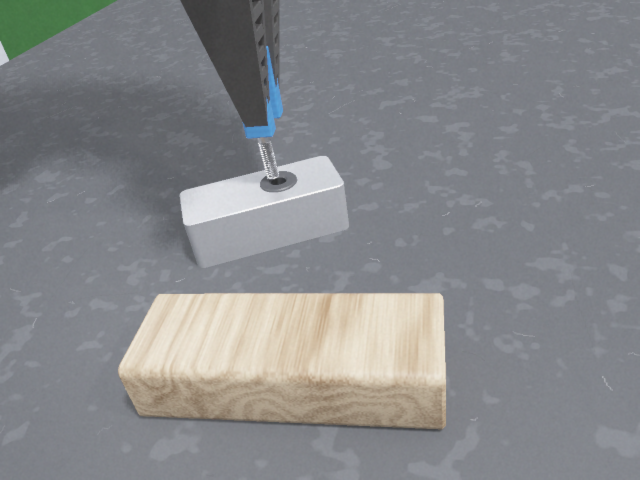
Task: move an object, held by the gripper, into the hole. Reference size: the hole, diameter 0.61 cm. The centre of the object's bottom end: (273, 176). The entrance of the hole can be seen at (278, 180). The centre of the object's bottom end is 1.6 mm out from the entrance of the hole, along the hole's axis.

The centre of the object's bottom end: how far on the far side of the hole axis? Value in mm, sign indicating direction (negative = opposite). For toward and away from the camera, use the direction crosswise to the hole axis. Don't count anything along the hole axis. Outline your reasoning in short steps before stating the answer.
Leading end at (273, 176), hole at (278, 180)
Gap along the axis ≈ 1.6 mm
Pushed straight in, it lands at (274, 180)
Its miss has a component of 0.6 px away from the camera
Scale that way ≈ 1.26 px/mm
Offset = 0.6 / 1.26 = 0.5 mm
Final answer: 0.5
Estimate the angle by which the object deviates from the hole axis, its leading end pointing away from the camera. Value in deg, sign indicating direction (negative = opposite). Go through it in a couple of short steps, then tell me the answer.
Leading end at (273, 176)
10 mm back along its center line: (267, 153)
If it were straight, that would be at (268, 154)
The difference has a component of 1.1 px away from the camera
At about 1.19 px/mm, that's 1.1 / 1.19 = 0.9 mm
Its rear end leans asin(0.9 / 10) = 5° that way, so its leading end points toward the camera
Final answer: -5
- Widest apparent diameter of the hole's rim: 16 px
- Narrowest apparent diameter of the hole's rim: 8 px
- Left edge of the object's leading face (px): (267, 178)
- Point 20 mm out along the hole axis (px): (268, 134)
